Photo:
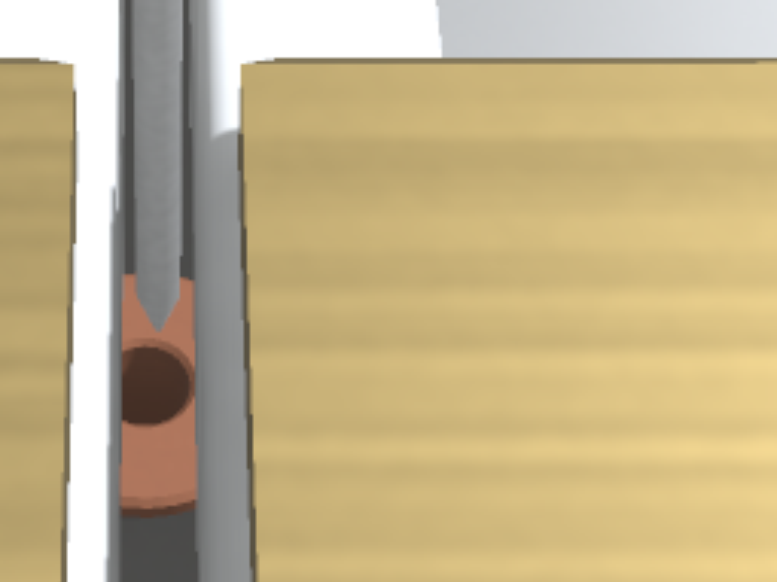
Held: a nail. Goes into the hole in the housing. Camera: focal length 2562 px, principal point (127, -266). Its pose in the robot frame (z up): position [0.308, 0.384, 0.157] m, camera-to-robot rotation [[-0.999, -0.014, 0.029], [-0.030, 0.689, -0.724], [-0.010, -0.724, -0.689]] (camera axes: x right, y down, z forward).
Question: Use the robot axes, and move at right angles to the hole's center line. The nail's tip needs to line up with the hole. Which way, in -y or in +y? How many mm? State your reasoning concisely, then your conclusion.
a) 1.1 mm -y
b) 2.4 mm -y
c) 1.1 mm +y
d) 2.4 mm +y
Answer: Move right ≈ -0.8 mm, along [-1.00, -0.03, 0.00]
Move away from the camera ≈ 1.1 mm, along [0.03, -1.00, 0.00]
y: -0.8 × -0.03 + 1.1 × -1.0 = -1.1 mm
Answer: a
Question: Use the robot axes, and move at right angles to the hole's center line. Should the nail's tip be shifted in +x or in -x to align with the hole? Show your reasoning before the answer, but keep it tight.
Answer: Move right ≈ -0.8 mm, along [-1.00, -0.03, 0.00]
Move away from the camera ≈ 1.1 mm, along [0.03, -1.00, 0.00]
x: -0.8 × -1.0 + 1.1 × 0.03 = 0.8 mm
Answer: +x
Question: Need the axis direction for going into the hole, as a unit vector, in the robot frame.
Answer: [0.00, 0.00, -1.00]
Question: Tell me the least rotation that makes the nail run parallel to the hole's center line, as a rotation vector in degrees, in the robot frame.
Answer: [0, 0, 0]
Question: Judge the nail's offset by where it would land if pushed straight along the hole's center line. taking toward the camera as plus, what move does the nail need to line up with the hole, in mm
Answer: -1.1 mm
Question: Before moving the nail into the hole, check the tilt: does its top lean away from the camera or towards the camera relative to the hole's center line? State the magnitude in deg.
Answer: 0 degrees
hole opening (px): (144, 382)
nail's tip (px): (158, 329)
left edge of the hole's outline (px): (99, 382)
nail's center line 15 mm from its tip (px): (157, 159)
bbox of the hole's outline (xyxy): [99, 343, 190, 422]
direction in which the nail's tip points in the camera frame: [0.01, 0.72, 0.69]
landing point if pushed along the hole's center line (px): (158, 399)
